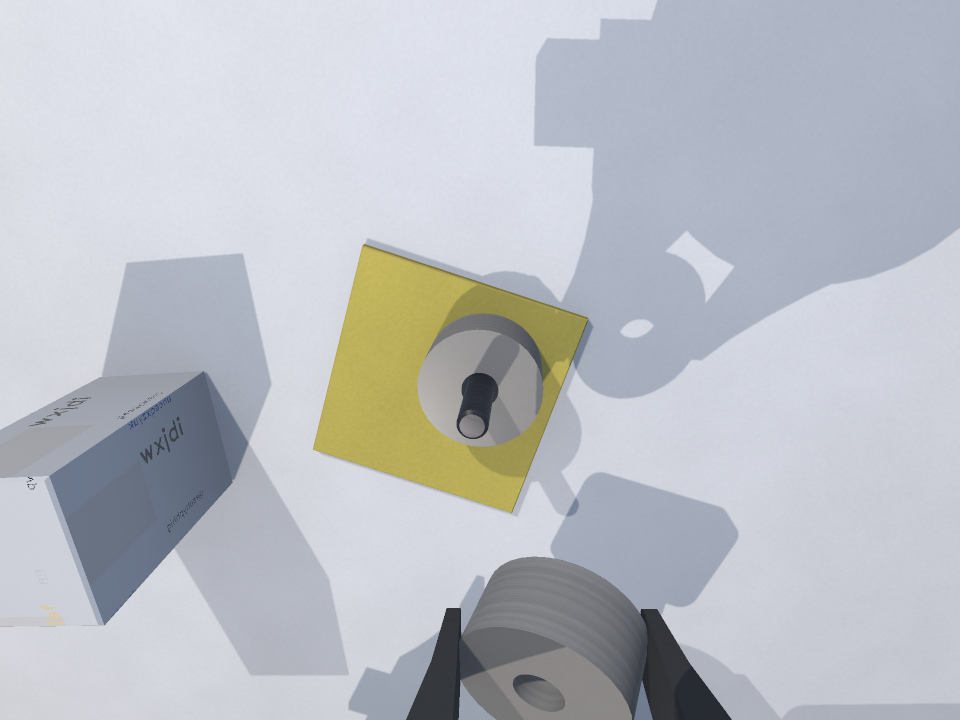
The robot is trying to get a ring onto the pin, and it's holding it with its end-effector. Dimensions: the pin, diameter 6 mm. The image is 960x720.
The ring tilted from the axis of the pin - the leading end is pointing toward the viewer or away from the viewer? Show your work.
If it were straight, the ring would be seen about 43° from end-on
It's seen about 55° from end-on
Its rear end leans 55 - 43 = 12° away from the viewer, so its leading end points toward the viewer
Final answer: Toward

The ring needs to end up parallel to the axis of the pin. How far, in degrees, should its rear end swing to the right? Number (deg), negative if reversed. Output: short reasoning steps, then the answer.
Leading end at [564, 617]
10 mm back along its center line: [545, 672]
If it were straight, that would be at [568, 668]
The difference has a component of 21.5 px to the left
At about 6.89 px/mm, that's 21.5 / 6.89 = 3.1 mm
Its rear end leans asin(3.1 / 10) = 18° that way, so its leading end points to the right
Final answer: 18

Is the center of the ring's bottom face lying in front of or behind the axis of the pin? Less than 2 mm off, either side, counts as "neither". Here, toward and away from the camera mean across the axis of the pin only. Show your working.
Leading end at [564, 617], pin at [472, 426]
Gap along the axis ≈ 21.3 mm
Pushed straight on, it lands at [558, 536]
Its miss has a component of 105.1 px away from the viewer
Scale that way ≈ 4.63 px/mm
Offset = 105.1 / 4.63 = 22.7 mm
Final answer: Behind

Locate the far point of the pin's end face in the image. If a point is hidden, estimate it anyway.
[471, 437]

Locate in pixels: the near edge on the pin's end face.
[472, 414]

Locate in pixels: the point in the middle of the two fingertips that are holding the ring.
[549, 630]

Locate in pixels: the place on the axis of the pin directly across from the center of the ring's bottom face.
[458, 488]
